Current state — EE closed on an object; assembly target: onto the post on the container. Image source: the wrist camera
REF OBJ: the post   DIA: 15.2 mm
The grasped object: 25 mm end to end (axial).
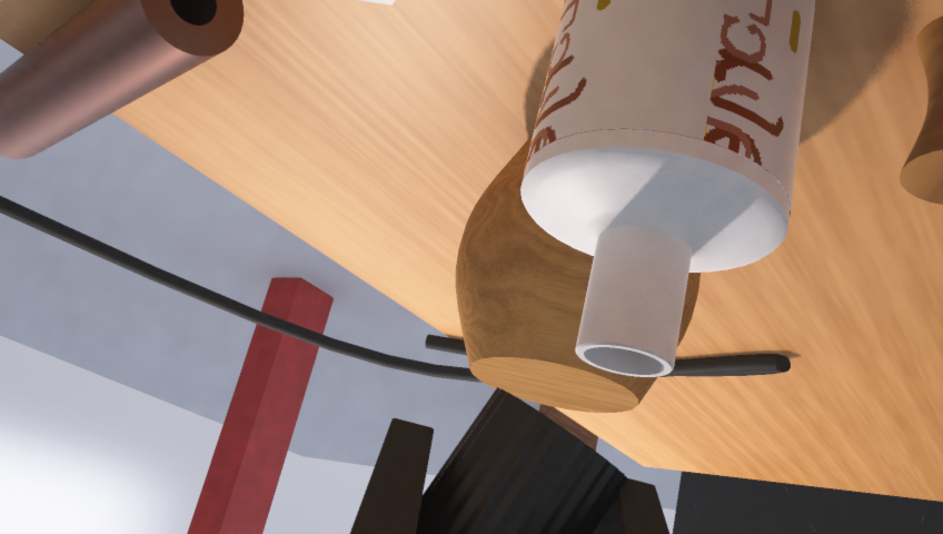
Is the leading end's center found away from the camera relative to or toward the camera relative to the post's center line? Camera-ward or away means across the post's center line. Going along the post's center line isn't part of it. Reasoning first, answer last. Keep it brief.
Leading end at (561, 433), post at (623, 361)
Gap along the axis ≈ 13.7 mm
Pushed straight on, it lands at (578, 345)
Its miss has a component of 7.2 px toward the camera
Scale that way ≈ 1.91 px/mm
Offset = 7.2 / 1.91 = 3.8 mm
Answer: Toward
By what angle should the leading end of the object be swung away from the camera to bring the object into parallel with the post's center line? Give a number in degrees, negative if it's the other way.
7
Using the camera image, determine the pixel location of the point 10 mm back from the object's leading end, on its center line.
(522, 490)
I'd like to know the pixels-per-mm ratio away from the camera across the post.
1.9
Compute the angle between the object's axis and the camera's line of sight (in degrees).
86
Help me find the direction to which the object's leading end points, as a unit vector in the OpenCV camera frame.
[0.58, -0.80, 0.16]
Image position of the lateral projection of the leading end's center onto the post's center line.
(608, 448)
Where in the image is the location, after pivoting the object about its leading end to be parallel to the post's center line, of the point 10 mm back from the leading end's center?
(547, 501)
